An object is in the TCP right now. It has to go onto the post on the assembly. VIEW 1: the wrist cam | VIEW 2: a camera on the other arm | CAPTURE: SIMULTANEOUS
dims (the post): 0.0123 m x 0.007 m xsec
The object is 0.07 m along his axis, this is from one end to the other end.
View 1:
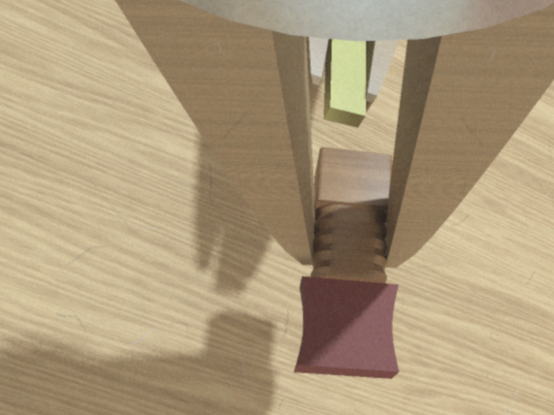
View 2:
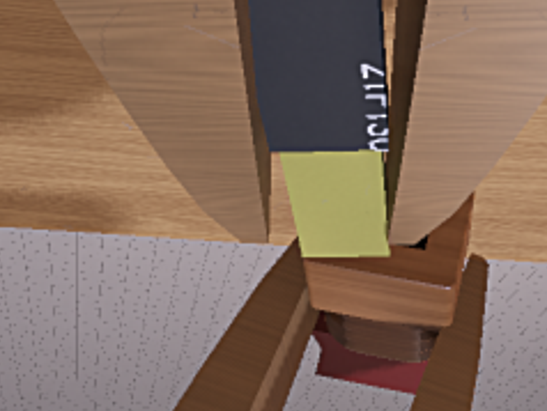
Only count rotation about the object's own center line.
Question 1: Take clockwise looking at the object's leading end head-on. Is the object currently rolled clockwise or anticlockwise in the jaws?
anticlockwise
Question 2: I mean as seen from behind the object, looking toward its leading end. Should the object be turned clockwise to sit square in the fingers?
no
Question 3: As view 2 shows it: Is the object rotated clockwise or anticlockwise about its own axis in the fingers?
anticlockwise
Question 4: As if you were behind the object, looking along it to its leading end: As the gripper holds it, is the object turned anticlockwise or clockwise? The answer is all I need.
clockwise
